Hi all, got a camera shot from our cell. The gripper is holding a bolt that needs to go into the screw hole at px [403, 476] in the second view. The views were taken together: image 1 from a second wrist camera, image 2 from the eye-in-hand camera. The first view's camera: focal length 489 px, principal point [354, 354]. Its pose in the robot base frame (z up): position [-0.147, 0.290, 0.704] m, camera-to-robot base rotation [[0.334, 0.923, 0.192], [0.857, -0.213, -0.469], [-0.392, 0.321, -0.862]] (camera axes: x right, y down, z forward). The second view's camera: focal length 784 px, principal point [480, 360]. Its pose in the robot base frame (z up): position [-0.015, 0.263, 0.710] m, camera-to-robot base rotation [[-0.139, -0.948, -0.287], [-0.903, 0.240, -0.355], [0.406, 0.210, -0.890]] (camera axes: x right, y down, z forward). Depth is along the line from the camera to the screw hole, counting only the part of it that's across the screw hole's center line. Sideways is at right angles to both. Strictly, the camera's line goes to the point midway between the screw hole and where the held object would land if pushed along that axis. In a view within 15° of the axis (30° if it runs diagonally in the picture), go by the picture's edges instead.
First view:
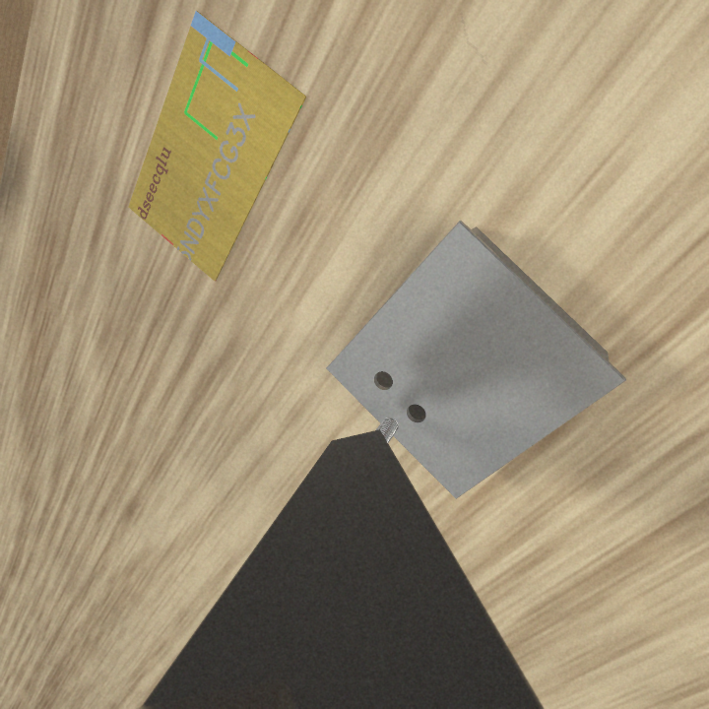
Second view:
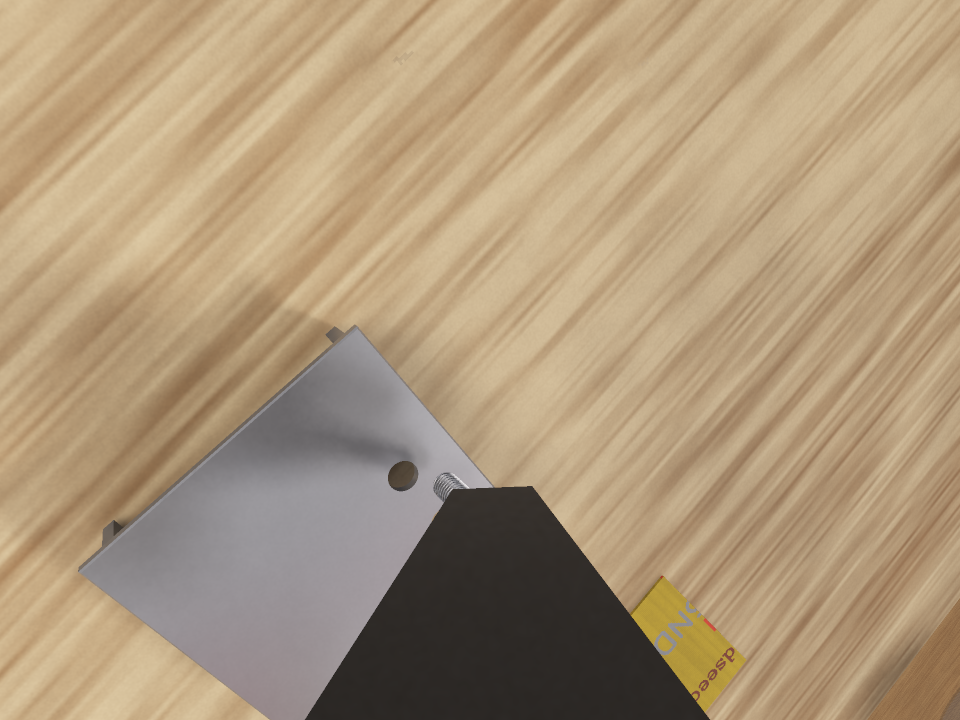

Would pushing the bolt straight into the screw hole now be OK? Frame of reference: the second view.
Not yet. Shift the bolt 6.7 mm left. Then guide it straight in.
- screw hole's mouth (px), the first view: [416, 413]
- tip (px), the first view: [390, 424]
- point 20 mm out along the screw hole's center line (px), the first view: [398, 440]
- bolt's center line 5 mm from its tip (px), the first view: [385, 431]
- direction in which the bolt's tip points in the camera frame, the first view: [0.39, -0.32, 0.86]
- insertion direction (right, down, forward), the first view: [0.39, -0.32, 0.86]
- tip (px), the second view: [445, 484]
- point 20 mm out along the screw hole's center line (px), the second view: [435, 510]
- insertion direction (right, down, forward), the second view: [-0.41, -0.21, 0.89]
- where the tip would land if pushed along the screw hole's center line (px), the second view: [431, 471]
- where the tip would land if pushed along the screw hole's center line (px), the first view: [398, 414]
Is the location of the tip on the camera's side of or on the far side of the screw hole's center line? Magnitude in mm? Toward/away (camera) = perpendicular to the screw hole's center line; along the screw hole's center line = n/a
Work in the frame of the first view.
4.4 mm to the far side
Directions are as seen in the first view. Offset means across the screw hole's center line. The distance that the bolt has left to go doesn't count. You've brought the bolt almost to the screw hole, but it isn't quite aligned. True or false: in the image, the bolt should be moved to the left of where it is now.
False
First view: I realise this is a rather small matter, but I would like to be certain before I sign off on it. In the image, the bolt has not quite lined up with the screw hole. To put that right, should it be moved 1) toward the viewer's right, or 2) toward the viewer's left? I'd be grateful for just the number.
1
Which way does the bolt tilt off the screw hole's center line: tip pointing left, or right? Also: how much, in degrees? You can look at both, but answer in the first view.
0°
